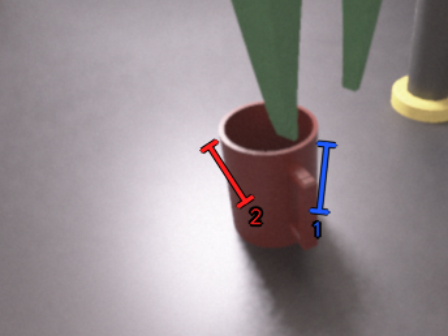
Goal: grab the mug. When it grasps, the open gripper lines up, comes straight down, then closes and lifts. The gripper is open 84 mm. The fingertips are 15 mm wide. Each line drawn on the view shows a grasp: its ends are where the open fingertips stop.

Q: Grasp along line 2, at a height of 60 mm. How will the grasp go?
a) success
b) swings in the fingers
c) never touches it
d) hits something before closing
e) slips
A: e
